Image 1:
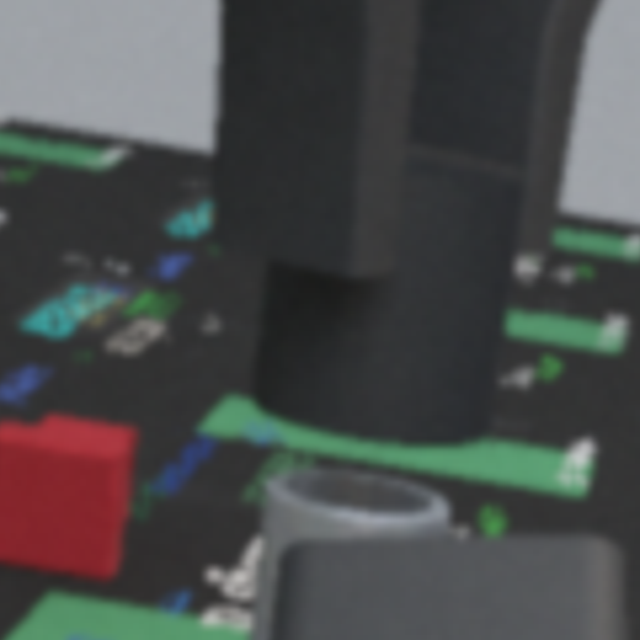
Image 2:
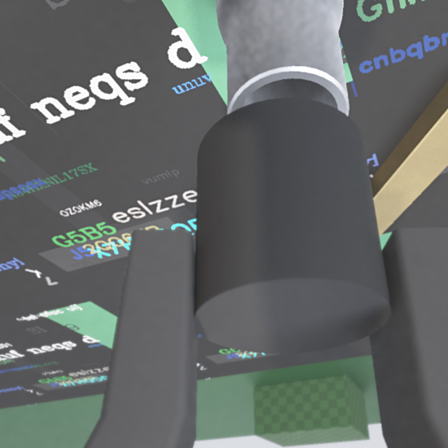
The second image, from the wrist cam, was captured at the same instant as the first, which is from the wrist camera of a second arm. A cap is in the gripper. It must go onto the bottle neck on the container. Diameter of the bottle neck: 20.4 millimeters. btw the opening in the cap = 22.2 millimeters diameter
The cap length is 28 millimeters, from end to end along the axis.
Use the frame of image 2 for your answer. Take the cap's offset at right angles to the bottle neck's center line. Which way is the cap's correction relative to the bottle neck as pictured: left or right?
Right
